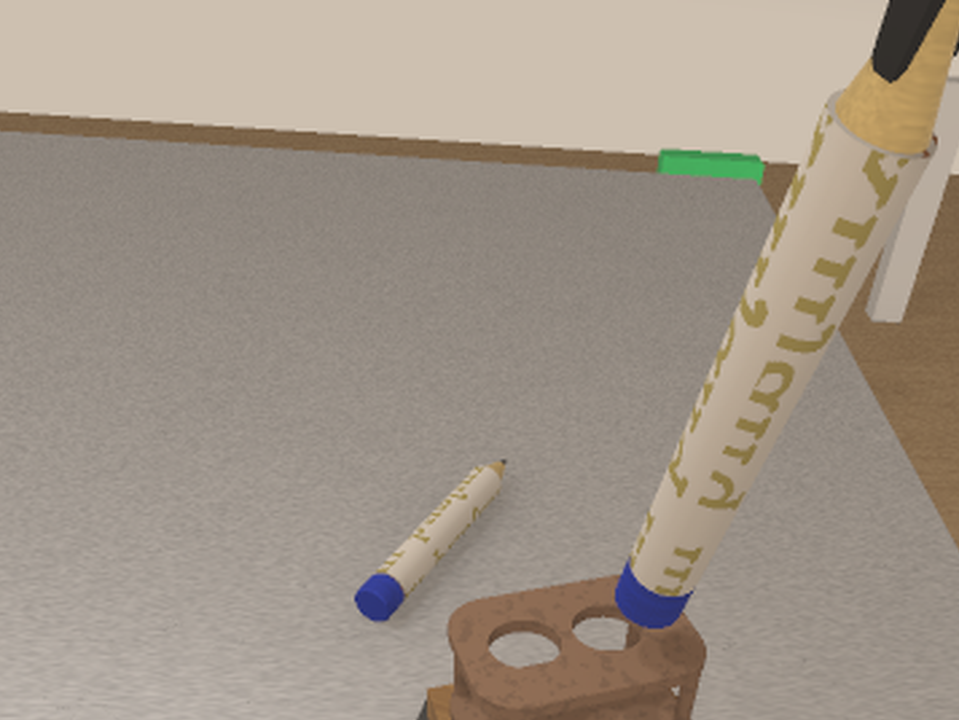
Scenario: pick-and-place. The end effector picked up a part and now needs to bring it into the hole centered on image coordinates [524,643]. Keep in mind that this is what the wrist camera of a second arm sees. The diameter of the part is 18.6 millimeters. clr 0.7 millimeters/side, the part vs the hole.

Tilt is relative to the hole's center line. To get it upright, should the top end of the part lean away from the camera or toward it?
away

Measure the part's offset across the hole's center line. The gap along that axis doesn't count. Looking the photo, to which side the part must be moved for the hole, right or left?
Left

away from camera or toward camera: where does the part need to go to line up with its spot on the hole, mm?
toward camera, 7.4 mm

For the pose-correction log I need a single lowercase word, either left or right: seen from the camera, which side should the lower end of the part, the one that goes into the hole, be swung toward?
right

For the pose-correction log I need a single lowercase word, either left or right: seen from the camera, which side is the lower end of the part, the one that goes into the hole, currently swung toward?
left
